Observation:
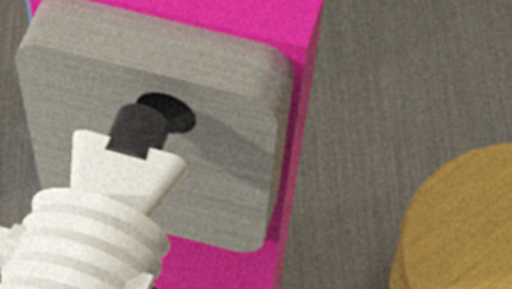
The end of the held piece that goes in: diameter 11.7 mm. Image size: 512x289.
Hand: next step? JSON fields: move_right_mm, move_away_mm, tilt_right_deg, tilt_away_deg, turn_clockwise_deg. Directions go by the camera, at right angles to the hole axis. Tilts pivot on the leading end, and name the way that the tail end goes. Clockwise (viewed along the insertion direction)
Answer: {"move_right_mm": 3.7, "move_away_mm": 3.0, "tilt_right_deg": 1, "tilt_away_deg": -3, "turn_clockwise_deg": 0}
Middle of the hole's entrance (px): [165, 113]
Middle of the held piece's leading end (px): [144, 120]
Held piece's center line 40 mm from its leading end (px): [77, 283]
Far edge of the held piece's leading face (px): [139, 133]
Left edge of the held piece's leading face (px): [119, 110]
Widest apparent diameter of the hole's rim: 62 px
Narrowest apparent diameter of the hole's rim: 36 px
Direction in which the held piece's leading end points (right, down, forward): [0.28, -0.86, 0.42]
